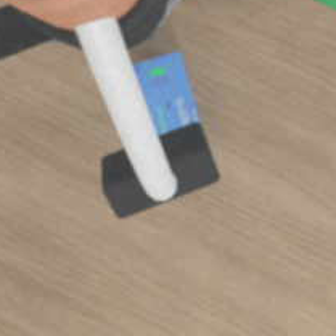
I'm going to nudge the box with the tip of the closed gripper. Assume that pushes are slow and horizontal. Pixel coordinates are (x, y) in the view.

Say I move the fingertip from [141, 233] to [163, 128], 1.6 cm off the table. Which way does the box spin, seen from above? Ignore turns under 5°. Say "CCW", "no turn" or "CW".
no turn
